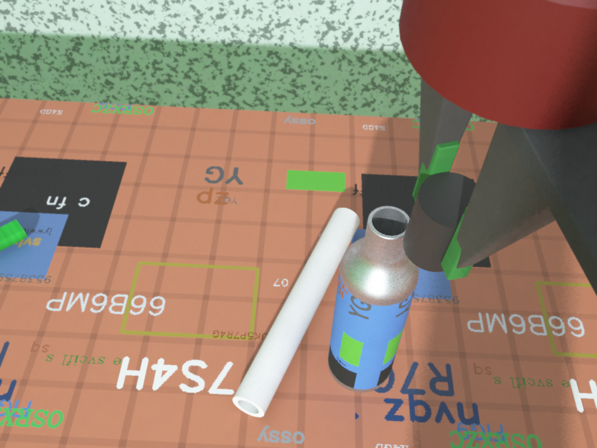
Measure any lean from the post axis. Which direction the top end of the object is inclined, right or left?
It is inclined to the right.

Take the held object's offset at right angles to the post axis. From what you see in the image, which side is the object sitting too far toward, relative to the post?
The right

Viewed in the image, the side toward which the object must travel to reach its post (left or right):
Left

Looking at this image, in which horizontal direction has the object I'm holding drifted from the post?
To the right.

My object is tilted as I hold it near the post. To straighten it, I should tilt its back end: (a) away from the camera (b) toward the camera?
a

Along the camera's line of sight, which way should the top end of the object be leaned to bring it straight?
Away from the camera

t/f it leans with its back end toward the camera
true

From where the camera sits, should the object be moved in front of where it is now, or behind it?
behind
